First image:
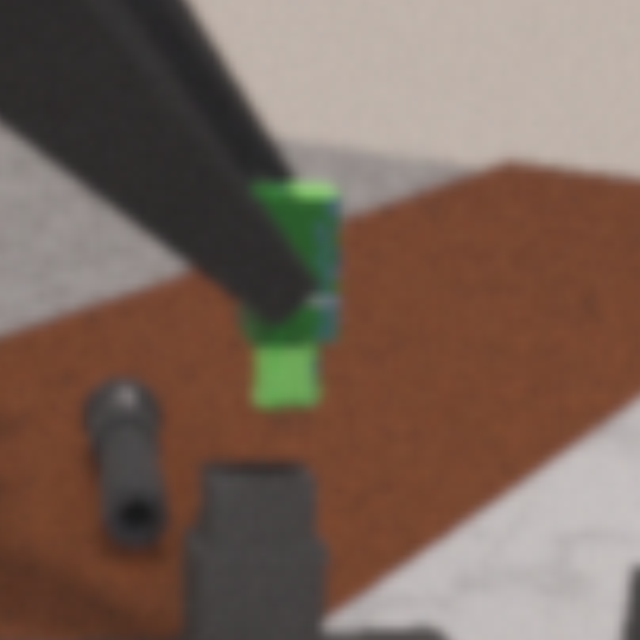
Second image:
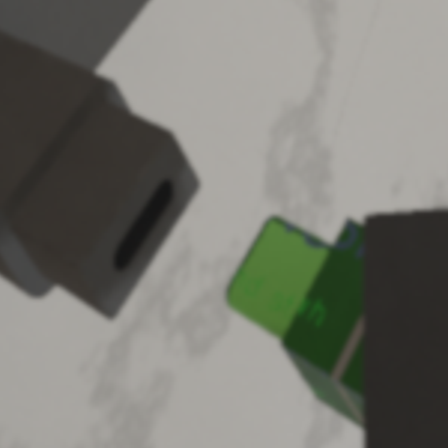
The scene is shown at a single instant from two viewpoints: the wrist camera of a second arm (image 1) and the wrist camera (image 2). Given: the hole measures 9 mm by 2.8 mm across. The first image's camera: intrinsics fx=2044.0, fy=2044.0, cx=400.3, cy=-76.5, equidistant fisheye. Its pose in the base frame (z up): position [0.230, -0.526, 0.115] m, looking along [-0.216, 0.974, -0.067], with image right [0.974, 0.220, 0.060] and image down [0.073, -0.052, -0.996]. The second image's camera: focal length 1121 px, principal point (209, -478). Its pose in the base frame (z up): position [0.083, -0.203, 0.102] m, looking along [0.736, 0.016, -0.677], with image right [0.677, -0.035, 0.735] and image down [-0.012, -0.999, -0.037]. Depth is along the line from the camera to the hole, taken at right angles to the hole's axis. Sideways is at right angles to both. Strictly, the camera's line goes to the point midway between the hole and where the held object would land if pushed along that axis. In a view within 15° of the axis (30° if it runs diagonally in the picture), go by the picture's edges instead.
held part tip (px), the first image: (286, 403)
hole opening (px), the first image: (258, 469)
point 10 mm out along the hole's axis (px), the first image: (261, 400)
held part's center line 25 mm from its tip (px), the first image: (289, 224)
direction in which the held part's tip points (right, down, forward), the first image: [-0.03, 1.00, 0.07]
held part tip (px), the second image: (252, 259)
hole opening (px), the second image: (144, 224)
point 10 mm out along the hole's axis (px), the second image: (221, 266)
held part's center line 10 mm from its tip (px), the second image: (337, 309)
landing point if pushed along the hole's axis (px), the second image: (173, 216)
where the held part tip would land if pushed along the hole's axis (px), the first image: (283, 475)
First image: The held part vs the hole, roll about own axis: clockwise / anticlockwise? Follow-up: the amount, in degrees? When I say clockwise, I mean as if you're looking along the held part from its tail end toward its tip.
anticlockwise, 3 degrees
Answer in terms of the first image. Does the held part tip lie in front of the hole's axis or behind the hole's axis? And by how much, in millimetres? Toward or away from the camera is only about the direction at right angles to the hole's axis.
in front, 2.0 mm
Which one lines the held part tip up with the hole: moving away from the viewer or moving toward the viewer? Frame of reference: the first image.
away
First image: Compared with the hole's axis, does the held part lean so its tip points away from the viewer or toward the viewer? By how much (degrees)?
0 degrees
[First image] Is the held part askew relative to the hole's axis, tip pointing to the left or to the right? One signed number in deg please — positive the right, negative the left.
2
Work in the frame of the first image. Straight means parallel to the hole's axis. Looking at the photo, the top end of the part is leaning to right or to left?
left
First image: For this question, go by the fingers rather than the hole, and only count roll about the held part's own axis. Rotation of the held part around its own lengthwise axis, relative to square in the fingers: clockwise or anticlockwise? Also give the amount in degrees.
anticlockwise, 29 degrees
